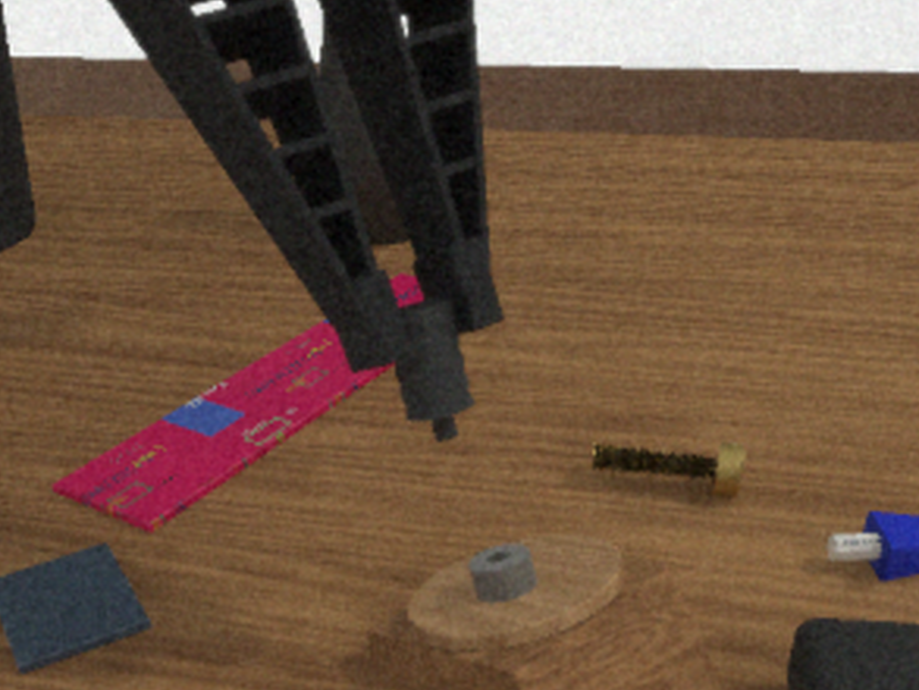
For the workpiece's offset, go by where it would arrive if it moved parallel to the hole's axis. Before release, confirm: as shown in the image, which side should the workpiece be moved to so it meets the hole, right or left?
Right
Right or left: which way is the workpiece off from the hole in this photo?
It's off to the left.
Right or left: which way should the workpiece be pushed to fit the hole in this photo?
It should be pushed to the right.
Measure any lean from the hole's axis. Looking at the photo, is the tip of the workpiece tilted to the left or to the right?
To the left.
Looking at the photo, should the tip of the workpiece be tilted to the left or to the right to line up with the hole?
To the right.
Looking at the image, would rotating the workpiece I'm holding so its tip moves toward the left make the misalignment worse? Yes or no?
Yes
